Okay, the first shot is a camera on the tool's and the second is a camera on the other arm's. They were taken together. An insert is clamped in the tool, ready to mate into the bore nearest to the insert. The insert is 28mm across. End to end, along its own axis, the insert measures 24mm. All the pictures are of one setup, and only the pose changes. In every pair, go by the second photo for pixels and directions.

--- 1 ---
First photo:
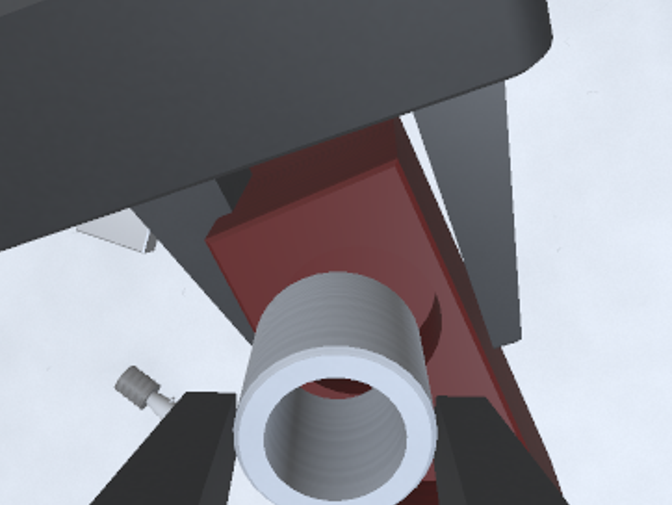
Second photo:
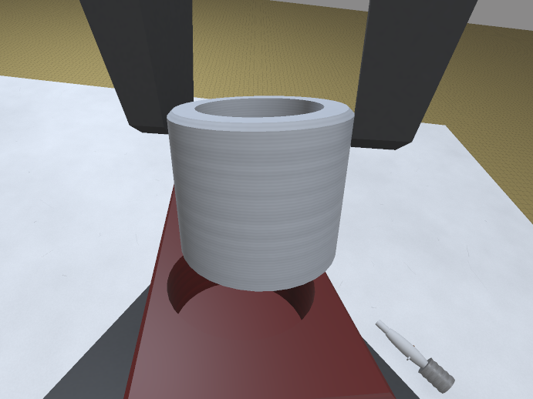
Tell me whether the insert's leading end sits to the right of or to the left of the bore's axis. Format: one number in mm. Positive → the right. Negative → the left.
+3
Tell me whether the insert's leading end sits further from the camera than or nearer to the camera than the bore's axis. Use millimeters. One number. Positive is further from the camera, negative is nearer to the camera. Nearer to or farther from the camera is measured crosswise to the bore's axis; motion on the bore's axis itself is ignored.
-2
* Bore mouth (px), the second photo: (240, 277)

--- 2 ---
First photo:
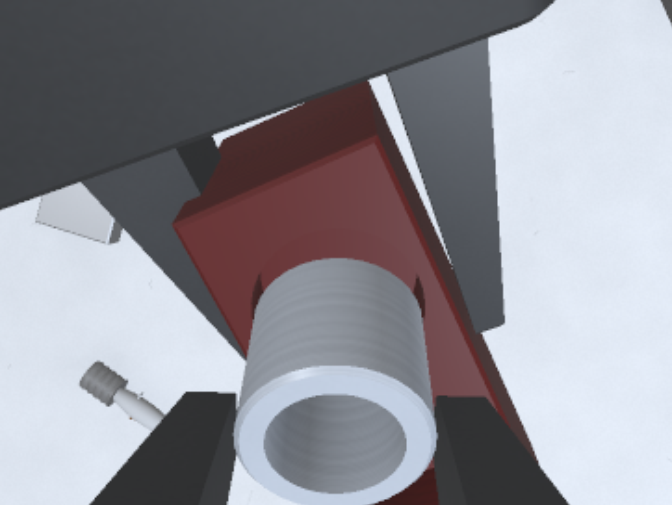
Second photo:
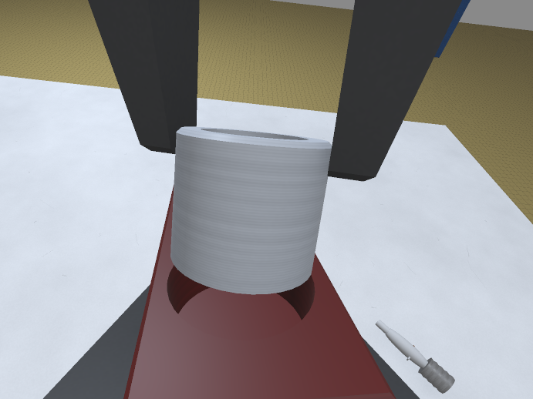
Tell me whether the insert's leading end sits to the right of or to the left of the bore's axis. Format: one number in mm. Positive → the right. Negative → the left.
0
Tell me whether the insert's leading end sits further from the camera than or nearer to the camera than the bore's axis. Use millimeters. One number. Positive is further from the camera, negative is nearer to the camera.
0
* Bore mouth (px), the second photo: (240, 277)

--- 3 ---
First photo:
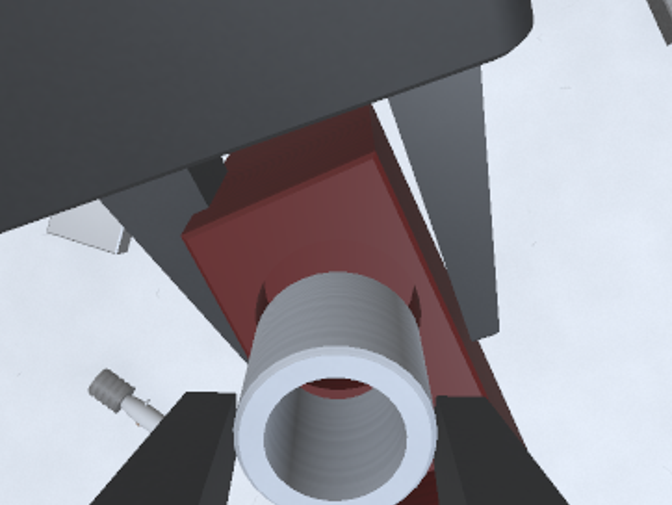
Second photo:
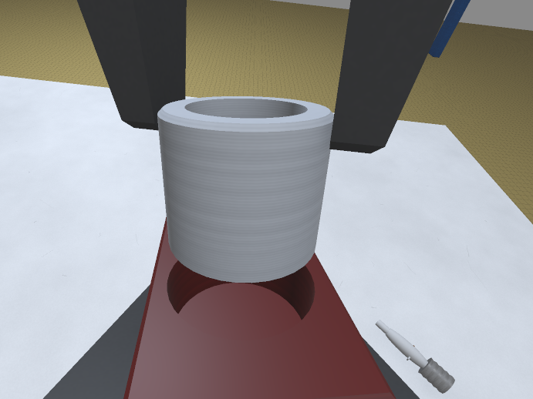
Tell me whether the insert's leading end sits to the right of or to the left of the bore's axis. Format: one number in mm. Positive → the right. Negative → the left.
0
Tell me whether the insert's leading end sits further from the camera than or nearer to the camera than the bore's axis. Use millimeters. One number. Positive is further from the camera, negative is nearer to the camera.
0
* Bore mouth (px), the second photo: (240, 277)

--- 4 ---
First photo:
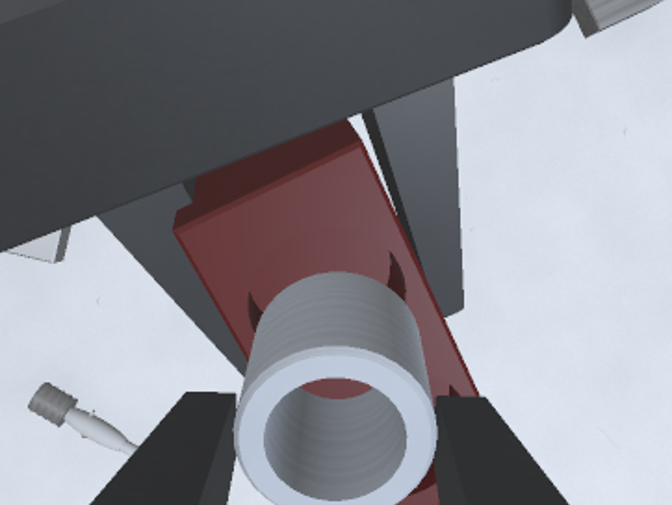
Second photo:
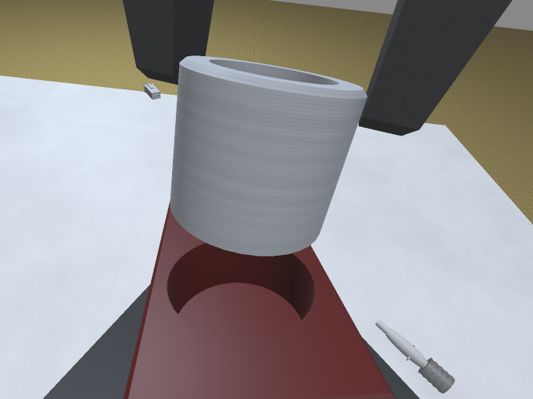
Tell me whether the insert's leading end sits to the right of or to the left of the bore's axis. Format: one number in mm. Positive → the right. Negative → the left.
+1
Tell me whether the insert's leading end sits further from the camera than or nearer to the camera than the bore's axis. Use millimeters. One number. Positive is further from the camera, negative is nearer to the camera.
0
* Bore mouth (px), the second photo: (240, 277)

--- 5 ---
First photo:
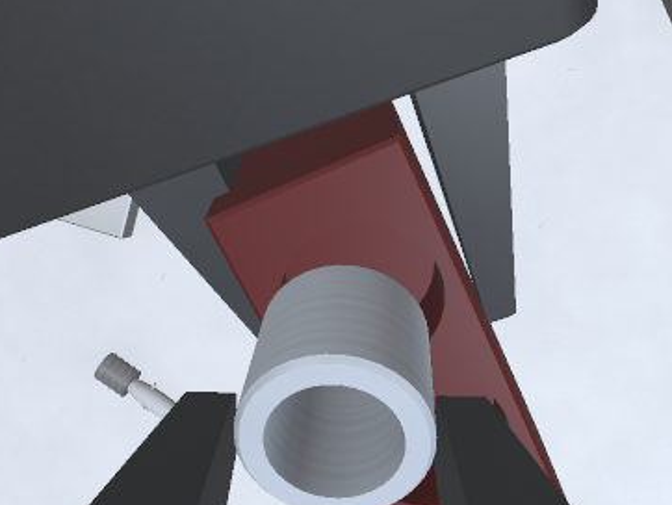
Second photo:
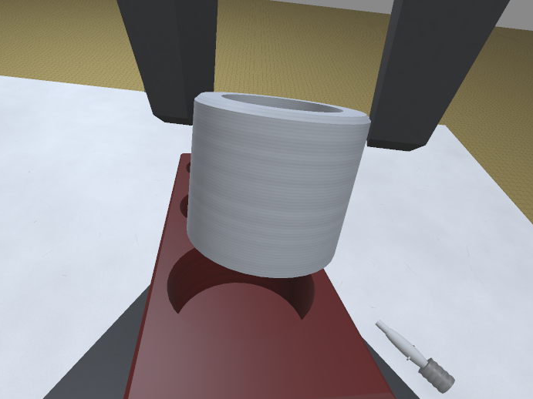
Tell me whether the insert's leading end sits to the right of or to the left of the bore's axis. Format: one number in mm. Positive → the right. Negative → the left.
+3
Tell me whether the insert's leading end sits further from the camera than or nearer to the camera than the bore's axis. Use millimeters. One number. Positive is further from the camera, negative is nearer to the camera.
0
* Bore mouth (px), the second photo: (240, 277)
